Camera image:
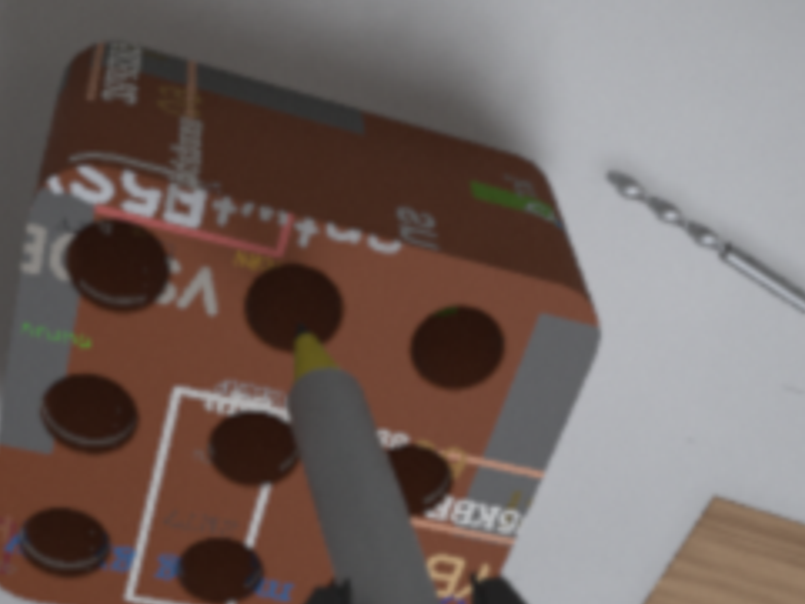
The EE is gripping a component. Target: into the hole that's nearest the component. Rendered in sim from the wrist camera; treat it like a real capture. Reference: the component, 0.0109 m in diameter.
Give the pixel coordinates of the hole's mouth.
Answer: [293, 309]
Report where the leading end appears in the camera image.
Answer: [300, 326]
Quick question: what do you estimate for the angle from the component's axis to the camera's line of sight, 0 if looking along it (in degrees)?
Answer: 29.4°
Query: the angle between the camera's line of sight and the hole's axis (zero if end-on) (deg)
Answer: 29.0°
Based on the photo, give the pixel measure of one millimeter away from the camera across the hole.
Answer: 5.9
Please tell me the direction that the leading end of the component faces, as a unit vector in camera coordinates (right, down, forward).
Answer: [-0.25, -0.65, 0.72]
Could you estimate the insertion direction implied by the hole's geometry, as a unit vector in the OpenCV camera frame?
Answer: [-0.12, -0.67, 0.73]
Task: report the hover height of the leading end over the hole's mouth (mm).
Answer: 5.2 mm
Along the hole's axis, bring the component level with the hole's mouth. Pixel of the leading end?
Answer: [299, 308]
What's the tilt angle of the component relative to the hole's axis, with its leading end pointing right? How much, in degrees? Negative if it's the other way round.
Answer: -7.4
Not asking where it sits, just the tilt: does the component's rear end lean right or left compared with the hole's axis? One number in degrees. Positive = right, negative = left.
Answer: 7.4
